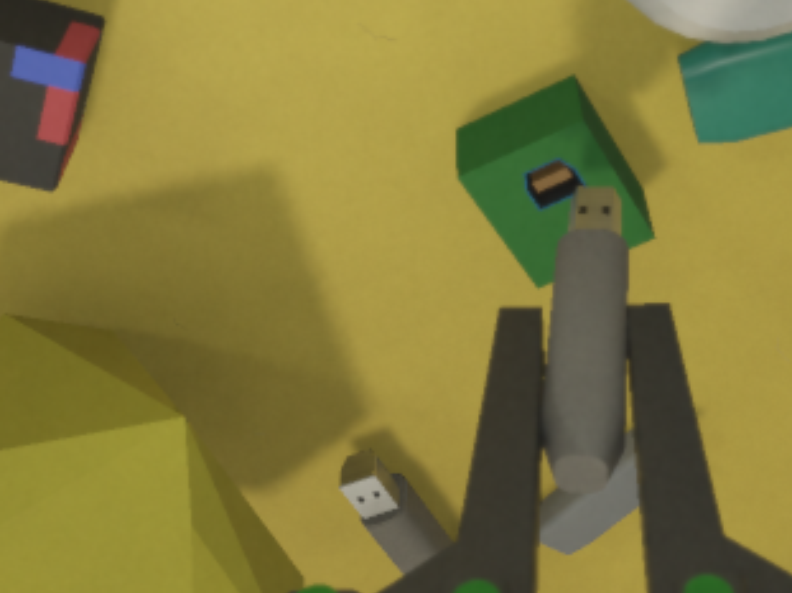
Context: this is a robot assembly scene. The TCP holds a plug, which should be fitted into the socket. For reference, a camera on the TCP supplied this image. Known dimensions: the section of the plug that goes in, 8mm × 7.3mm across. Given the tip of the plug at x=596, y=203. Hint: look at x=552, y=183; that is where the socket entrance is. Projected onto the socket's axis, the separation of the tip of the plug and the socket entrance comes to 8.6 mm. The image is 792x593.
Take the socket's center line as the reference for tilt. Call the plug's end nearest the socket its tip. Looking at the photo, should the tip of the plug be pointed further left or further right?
It should be pointed further left.
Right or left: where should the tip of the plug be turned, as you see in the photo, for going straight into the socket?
left
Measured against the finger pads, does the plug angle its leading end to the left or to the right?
Right
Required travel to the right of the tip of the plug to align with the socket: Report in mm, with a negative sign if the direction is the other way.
-6.4
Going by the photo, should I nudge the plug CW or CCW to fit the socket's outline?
Nudge it 25.0° CCW.
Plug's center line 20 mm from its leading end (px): x=590, y=296
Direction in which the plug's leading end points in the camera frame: [0.06, -0.57, 0.82]
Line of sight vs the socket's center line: 39.4°
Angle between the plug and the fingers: 13.3°
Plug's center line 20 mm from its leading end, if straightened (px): x=613, y=293
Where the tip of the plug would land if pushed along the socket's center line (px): x=589, y=169
